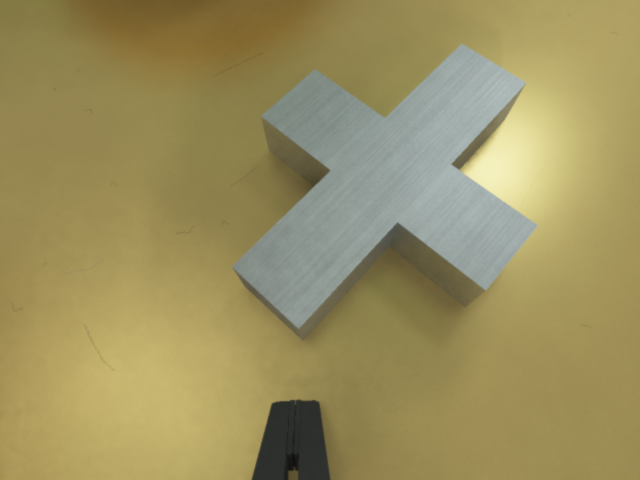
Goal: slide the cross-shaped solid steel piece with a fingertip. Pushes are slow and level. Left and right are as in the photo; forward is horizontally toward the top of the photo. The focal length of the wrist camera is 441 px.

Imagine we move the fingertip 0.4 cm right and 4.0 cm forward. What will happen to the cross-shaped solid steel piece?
It slides, and turns clockwise by about 10° (seen from above).

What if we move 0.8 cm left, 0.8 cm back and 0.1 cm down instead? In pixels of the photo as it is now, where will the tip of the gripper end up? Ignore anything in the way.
(268, 438)

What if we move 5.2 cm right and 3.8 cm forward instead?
(461, 279)
